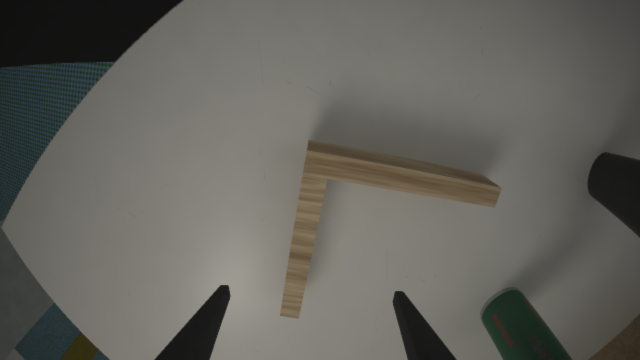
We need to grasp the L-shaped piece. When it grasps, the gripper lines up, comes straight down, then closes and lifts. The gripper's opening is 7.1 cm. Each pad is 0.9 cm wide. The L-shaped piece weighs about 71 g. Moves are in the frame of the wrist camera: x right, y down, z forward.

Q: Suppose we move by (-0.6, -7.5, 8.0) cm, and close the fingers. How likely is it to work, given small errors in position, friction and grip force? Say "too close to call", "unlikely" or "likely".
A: unlikely

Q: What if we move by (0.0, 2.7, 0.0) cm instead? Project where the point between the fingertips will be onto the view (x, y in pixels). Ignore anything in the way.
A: (312, 348)

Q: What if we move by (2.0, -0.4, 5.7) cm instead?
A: (347, 254)
